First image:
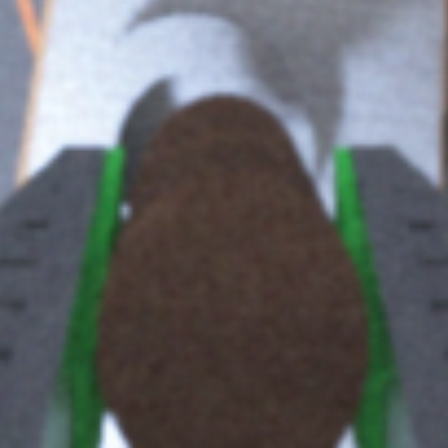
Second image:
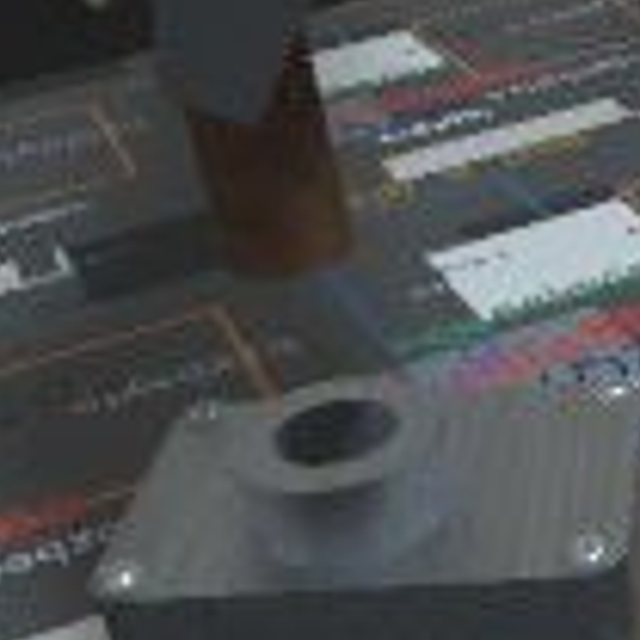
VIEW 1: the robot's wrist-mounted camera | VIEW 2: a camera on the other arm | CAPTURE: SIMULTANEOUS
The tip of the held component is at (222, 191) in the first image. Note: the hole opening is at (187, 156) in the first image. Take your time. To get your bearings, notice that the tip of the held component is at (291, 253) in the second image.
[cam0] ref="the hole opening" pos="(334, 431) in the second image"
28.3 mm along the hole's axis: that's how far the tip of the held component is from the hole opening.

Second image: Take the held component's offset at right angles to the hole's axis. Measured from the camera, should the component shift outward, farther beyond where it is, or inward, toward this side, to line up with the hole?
Inward
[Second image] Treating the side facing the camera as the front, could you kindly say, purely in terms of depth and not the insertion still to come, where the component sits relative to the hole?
Behind it
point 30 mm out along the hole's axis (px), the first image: (179, 201)
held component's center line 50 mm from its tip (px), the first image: (231, 319)
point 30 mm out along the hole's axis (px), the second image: (288, 255)
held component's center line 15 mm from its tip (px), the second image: (265, 156)
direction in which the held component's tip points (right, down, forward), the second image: [0.11, 0.81, 0.57]
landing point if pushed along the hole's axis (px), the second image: (333, 416)
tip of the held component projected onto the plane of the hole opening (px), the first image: (223, 150)
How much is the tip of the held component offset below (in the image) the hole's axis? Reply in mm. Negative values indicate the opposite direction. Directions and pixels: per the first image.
-1
